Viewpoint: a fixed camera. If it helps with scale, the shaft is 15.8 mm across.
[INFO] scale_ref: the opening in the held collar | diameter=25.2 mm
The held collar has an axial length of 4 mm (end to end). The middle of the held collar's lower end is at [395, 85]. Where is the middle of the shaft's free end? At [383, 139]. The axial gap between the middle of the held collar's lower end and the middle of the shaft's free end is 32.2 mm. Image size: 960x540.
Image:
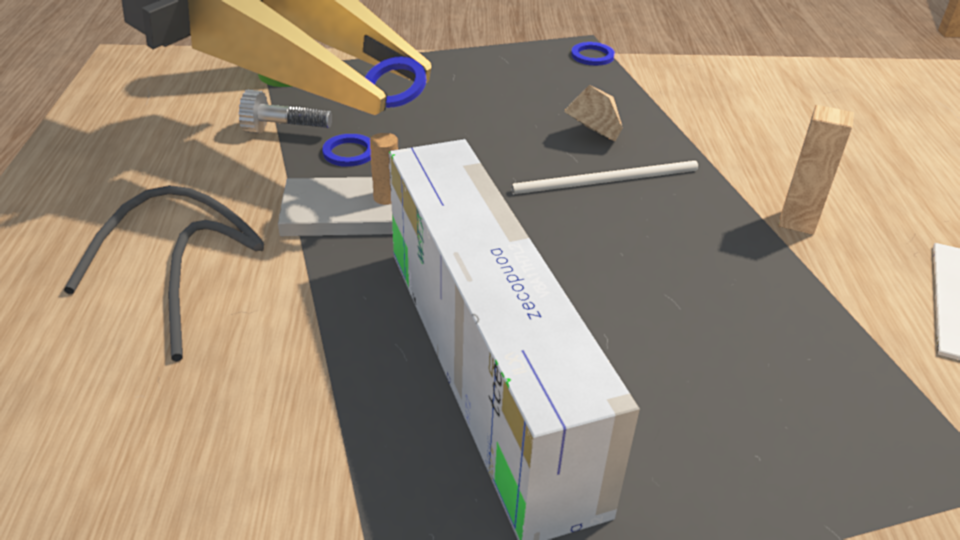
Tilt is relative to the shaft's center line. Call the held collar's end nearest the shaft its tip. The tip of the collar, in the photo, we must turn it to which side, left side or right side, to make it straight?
left
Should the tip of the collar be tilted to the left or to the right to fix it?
The tip should be tilted to the left.
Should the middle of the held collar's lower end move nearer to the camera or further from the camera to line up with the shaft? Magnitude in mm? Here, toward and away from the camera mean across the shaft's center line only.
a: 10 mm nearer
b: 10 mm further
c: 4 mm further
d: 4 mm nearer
d
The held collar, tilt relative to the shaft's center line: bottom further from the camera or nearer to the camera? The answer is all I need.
Further
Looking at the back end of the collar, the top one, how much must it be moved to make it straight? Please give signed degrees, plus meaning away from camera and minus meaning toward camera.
+15°
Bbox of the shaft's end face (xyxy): [369, 132, 397, 147]
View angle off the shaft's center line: 59 degrees
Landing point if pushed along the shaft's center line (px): [397, 135]
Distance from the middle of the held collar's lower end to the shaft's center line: 9 mm
